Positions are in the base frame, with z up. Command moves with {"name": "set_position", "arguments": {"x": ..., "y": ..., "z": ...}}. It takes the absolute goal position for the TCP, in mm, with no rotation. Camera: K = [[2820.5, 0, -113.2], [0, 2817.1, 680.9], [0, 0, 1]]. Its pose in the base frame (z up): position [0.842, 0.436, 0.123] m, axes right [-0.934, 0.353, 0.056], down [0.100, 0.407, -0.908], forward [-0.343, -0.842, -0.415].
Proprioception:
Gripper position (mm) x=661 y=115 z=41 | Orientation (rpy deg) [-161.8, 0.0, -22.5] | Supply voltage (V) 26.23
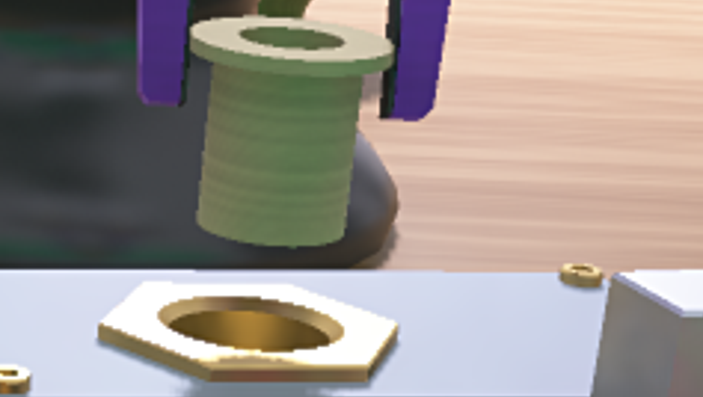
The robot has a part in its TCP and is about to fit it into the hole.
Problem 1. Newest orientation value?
[-161.8, 0.0, -22.5]
